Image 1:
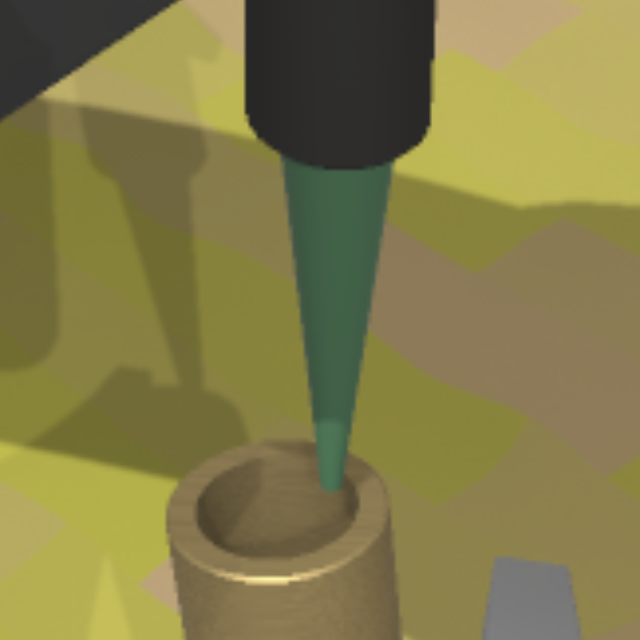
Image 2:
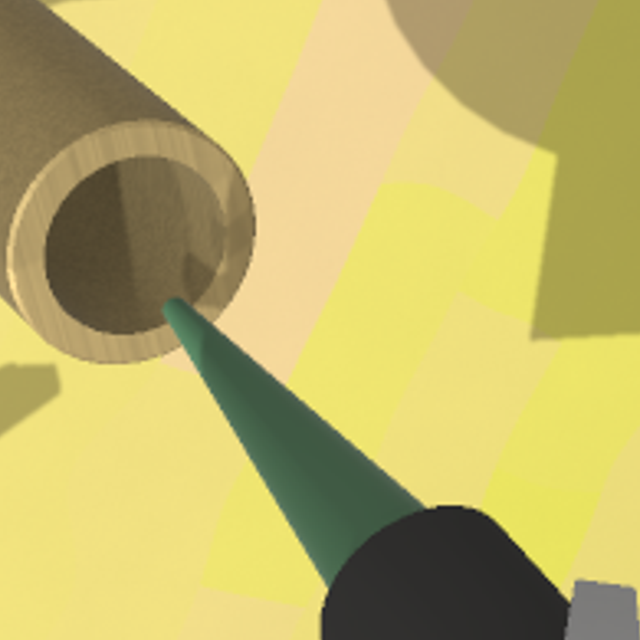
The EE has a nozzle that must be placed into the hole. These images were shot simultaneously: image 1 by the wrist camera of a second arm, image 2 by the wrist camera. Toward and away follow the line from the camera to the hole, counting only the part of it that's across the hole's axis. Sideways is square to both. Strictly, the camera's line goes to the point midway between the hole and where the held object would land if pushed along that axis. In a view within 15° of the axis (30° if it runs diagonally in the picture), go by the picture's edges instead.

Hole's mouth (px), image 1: [277, 506]
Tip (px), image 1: [331, 484]
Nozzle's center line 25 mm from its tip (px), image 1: [335, 293]
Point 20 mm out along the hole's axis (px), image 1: [257, 352]
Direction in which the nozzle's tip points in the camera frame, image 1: [-0.11, 0.67, 0.73]
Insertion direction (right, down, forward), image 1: [-0.01, 0.70, 0.71]
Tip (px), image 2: [174, 308]
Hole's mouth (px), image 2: [137, 246]
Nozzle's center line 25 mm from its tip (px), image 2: [298, 454]
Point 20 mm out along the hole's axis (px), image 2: [235, 337]
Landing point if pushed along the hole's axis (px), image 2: [162, 297]
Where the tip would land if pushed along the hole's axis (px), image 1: [333, 503]
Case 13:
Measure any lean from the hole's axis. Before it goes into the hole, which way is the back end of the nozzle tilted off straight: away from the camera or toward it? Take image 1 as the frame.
The back end is tilted 3.2° toward the camera.
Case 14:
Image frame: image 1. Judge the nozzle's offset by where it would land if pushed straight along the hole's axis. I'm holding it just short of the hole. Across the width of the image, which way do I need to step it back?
To the left.
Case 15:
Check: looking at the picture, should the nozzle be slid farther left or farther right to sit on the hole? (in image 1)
Farther left
